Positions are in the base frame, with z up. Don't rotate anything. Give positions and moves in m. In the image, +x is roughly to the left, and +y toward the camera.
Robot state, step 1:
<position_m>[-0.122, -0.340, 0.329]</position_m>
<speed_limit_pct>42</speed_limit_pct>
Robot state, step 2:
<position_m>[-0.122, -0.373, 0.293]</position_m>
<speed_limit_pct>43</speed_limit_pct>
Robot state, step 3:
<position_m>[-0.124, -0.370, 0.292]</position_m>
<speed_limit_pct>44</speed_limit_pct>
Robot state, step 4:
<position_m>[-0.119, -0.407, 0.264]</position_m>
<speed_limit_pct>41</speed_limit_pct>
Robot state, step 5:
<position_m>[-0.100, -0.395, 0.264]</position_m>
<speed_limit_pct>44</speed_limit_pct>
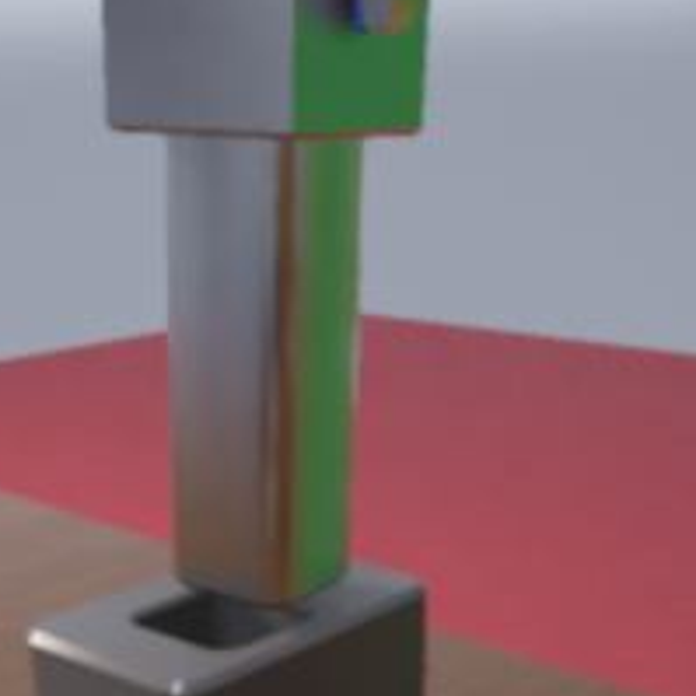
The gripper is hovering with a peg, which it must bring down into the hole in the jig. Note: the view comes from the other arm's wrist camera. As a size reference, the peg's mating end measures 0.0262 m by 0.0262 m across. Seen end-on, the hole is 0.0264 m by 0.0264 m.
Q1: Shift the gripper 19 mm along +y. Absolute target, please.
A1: [-0.100, -0.376, 0.264]
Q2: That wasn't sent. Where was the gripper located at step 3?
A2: [-0.124, -0.370, 0.292]
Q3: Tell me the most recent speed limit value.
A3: 44%
